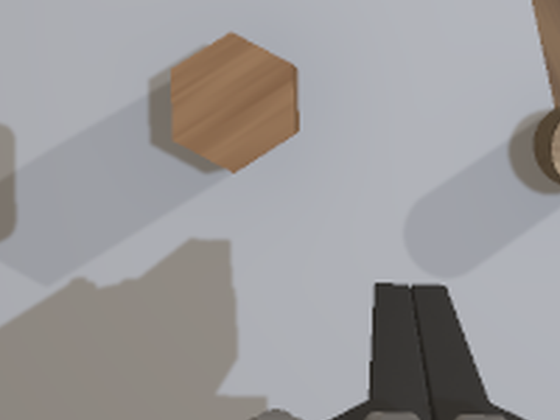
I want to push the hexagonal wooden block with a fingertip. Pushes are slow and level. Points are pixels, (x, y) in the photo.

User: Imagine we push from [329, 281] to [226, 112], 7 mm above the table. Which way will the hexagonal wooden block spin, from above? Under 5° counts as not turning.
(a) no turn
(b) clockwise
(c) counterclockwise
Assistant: b
